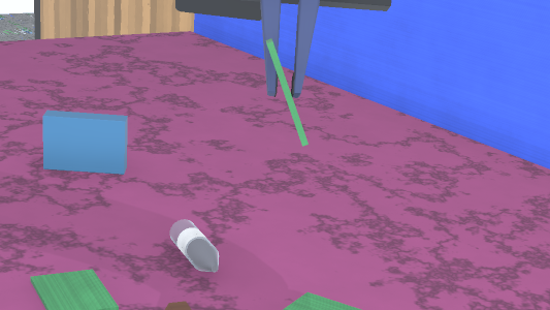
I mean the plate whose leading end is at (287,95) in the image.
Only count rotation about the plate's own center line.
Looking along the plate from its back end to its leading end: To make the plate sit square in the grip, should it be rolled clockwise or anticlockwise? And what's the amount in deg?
23.8° anticlockwise
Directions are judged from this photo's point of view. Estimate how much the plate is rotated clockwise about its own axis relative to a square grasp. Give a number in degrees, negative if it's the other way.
-23.8
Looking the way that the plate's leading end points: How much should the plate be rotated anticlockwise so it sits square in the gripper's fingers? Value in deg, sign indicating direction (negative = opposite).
23.8
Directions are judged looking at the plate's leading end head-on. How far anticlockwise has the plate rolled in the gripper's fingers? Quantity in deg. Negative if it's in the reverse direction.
23.8
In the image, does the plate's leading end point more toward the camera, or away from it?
Toward
